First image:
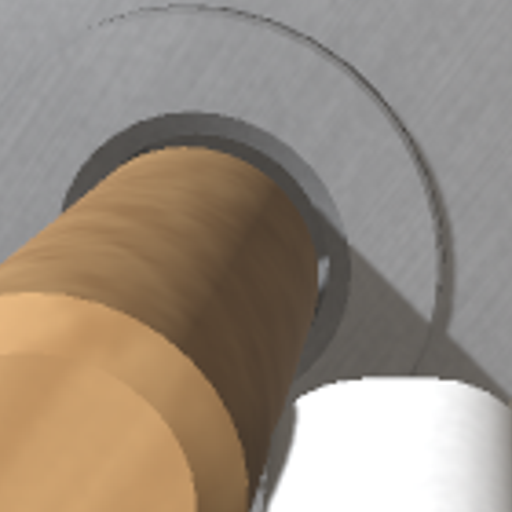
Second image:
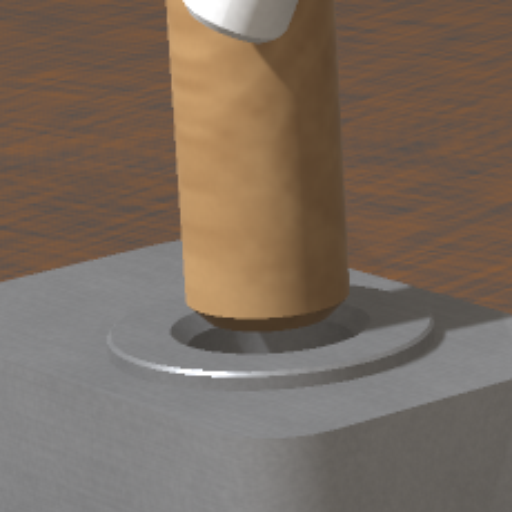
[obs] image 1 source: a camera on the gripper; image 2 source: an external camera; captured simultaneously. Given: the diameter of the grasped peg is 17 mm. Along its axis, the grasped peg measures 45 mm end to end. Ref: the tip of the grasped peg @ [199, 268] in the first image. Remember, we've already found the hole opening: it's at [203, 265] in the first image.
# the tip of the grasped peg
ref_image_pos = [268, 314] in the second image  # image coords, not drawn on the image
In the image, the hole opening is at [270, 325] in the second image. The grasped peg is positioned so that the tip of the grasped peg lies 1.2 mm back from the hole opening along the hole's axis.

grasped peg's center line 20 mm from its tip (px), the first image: [148, 344]
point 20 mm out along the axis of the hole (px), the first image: [154, 340]
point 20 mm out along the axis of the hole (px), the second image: [259, 135]
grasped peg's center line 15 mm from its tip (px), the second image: [260, 172]
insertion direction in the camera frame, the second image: [0.05, 0.94, 0.32]
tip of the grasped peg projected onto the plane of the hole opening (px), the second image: [269, 325]
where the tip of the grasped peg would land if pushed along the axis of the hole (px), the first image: [202, 264]
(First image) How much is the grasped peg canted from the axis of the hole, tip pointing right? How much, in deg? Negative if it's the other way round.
0
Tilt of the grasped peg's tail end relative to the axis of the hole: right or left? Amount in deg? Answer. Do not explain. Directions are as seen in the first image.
0°
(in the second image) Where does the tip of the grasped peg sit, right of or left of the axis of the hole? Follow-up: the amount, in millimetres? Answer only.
0.1 mm left
